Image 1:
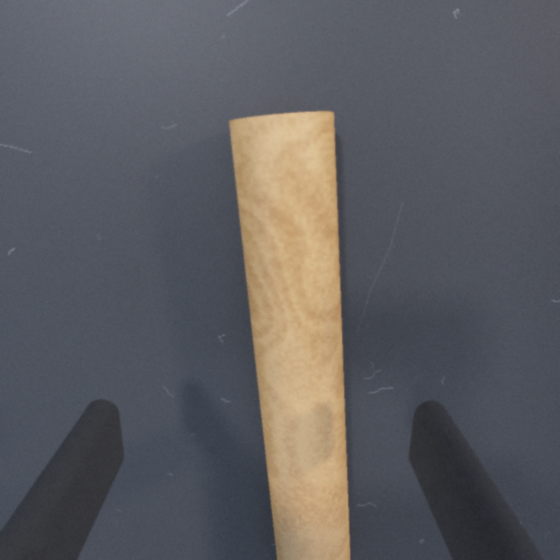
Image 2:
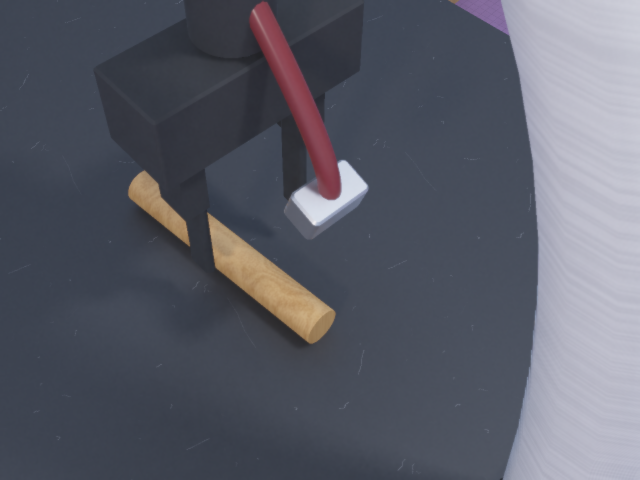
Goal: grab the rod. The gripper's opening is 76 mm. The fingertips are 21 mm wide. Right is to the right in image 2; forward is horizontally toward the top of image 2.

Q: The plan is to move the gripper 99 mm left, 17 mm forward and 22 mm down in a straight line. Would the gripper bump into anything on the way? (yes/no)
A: yes
